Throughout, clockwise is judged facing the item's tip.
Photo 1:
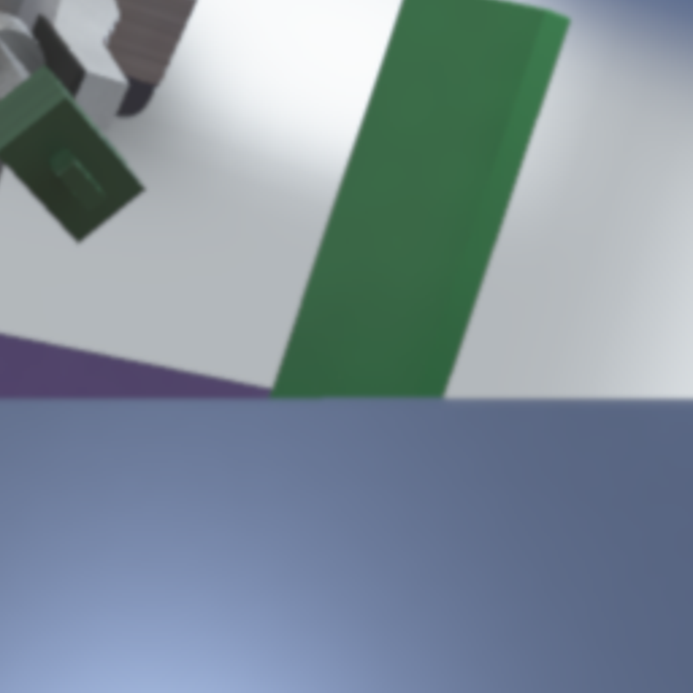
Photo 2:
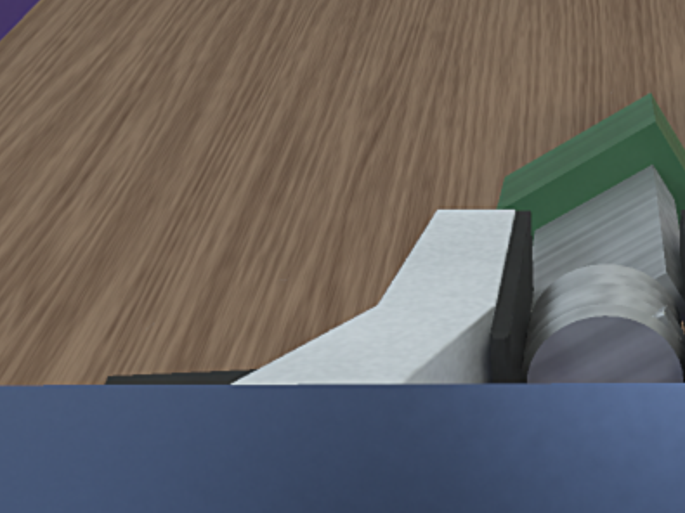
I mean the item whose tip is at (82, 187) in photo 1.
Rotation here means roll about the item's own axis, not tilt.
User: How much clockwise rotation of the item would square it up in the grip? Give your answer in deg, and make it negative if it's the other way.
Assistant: -30

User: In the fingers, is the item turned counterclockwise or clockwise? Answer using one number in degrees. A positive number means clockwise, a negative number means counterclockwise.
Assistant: 30
